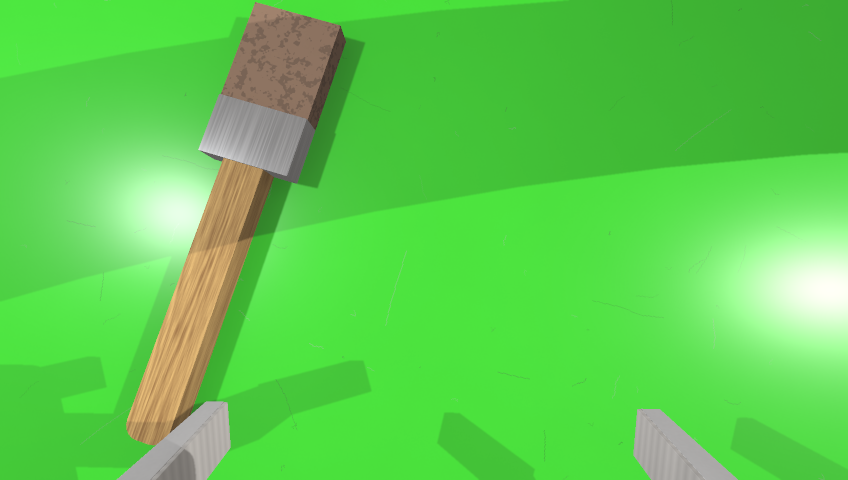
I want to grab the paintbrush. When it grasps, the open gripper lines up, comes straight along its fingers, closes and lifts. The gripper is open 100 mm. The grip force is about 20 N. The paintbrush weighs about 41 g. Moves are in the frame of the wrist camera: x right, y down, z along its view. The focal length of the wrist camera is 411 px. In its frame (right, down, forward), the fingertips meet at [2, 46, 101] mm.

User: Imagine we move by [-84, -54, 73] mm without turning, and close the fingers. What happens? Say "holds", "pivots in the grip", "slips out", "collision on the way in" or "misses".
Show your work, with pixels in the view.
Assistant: Open fingertips: [113, 221] and [346, 223]
Their height above the table: 8 mm
Way in: clear.
The fingers overlap it by 5 mm from their tips.
Width at the pads: 21 mm
Once gripped, the pads press on it about 5° from head-on.
Weight: about 41 g
Center of mass: [244, 180]
The pads can hold that.
Answer: holds
